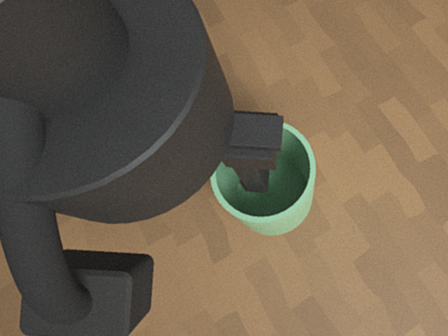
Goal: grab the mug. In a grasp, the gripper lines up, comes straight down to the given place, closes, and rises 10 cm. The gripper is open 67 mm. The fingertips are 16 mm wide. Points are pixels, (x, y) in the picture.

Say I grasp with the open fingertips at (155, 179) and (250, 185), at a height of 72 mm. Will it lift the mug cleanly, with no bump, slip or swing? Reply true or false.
true
